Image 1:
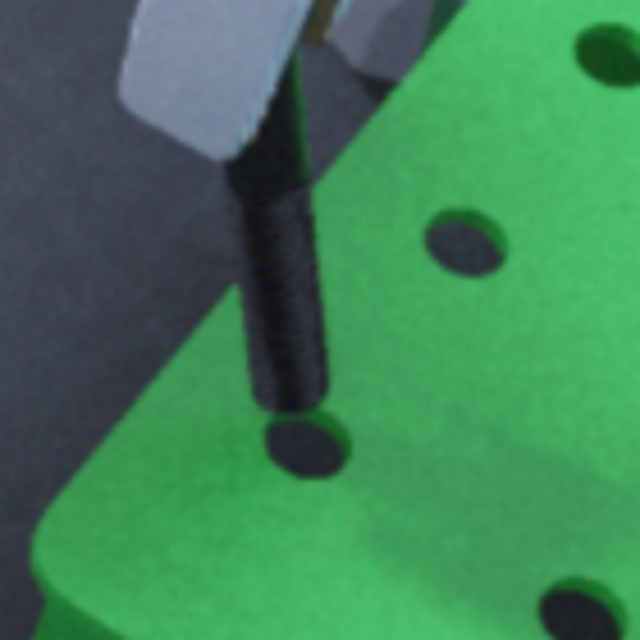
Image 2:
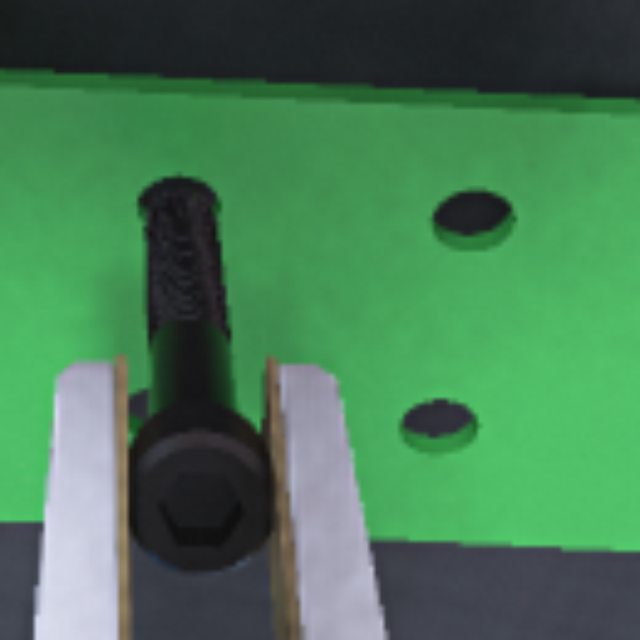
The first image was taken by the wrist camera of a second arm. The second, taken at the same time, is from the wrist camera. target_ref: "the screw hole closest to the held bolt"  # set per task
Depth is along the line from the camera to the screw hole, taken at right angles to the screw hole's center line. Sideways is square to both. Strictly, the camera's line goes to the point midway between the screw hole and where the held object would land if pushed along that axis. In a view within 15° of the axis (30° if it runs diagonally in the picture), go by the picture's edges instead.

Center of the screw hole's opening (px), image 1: [307, 442]
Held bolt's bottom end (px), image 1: [291, 391]
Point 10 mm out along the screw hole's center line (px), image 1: [343, 364]
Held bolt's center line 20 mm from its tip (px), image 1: [268, 185]
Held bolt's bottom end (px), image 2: [180, 223]
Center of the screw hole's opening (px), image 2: [178, 207]
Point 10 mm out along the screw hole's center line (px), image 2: [182, 304]
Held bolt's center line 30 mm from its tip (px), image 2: [195, 423]
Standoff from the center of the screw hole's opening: 4.4 mm
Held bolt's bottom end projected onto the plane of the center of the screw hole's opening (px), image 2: [179, 182]
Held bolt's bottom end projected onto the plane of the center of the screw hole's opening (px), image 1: [276, 424]
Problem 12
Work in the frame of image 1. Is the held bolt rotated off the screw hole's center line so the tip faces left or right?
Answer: Right
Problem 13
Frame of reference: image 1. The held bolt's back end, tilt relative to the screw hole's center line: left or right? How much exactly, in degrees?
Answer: Left, 21°
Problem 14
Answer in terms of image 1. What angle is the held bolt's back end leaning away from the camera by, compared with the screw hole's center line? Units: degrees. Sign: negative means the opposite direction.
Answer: 3
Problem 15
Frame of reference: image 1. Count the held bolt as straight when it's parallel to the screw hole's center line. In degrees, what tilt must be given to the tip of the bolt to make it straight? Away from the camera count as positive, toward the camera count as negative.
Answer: +3°
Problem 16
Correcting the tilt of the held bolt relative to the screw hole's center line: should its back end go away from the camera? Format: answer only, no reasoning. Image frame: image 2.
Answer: Yes
